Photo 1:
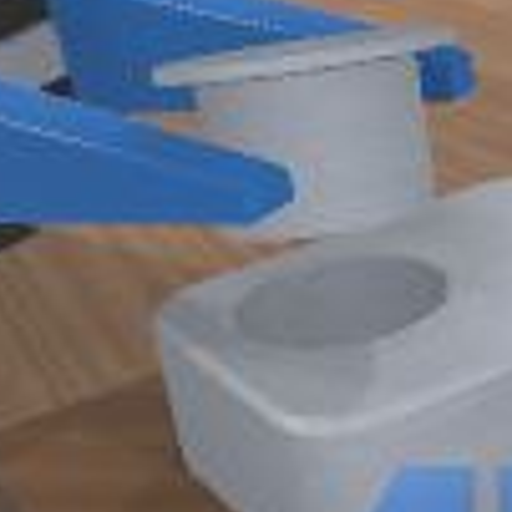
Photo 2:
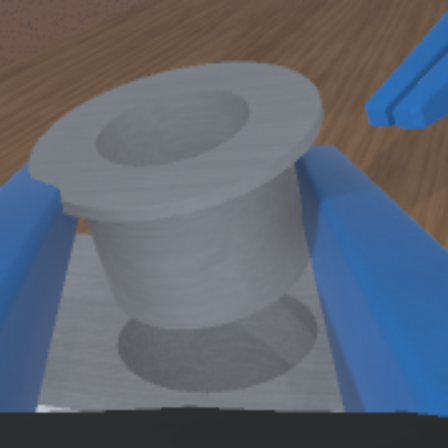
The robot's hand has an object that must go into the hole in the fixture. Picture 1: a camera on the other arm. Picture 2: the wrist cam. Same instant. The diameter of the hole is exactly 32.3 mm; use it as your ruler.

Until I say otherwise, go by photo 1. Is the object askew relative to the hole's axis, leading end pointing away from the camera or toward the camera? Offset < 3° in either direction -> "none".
Toward
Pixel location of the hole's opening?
(340, 299)
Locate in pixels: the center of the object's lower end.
(326, 215)
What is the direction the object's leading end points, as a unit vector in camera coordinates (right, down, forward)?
[0.13, 0.98, 0.16]
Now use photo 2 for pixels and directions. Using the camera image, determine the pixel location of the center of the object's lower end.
(209, 262)
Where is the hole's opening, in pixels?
(217, 333)
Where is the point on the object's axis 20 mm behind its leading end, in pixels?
(179, 151)
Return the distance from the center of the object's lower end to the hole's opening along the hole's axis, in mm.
13.3 mm
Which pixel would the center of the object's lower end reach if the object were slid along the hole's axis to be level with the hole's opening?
(217, 333)
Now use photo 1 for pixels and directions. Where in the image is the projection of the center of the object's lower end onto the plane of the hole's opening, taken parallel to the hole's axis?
(340, 299)
